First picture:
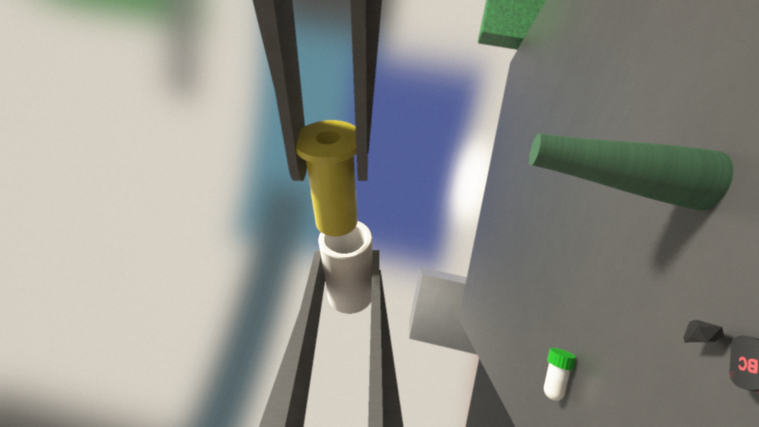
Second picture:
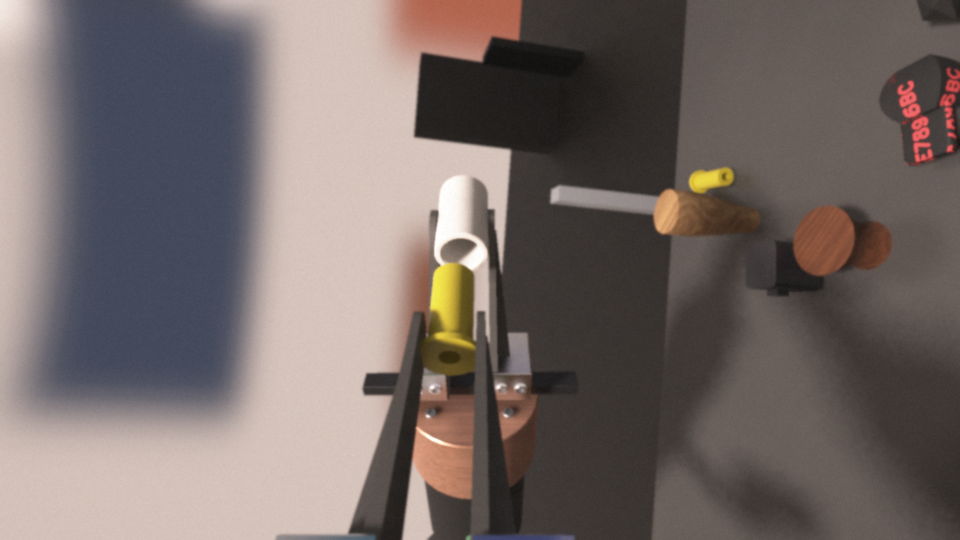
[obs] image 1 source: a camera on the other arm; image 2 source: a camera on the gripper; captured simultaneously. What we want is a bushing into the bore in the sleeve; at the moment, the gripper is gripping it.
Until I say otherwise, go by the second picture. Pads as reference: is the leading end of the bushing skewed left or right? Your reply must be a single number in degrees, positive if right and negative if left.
0.0

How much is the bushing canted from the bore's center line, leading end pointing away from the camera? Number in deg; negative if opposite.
0.0

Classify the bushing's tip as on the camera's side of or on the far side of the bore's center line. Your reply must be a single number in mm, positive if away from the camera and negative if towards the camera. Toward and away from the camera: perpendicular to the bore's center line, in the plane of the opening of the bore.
1.8

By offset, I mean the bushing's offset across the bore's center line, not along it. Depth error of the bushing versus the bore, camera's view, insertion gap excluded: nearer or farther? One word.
farther

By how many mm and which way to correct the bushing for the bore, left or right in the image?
2.0 mm right

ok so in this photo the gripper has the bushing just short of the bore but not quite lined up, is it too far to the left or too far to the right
too far to the left
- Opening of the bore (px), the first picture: (345, 237)
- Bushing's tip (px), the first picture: (336, 221)
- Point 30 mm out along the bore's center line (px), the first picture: (339, 166)
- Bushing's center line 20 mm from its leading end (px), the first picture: (331, 171)
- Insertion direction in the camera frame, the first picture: [0.00, 0.72, 0.69]
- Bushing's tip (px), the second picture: (454, 277)
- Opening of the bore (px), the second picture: (461, 254)
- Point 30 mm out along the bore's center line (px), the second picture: (458, 323)
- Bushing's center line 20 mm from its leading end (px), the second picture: (451, 325)
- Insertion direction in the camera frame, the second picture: [0.01, -0.71, 0.71]
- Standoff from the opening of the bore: 9.4 mm
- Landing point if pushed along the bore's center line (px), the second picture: (455, 257)
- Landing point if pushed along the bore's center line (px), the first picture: (339, 241)

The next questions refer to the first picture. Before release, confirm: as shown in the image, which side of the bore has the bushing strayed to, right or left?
Left

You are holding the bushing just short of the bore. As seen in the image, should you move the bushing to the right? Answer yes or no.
Yes

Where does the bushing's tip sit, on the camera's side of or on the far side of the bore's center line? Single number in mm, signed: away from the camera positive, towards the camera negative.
-1.3

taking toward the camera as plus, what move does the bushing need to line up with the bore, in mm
-1.3 mm
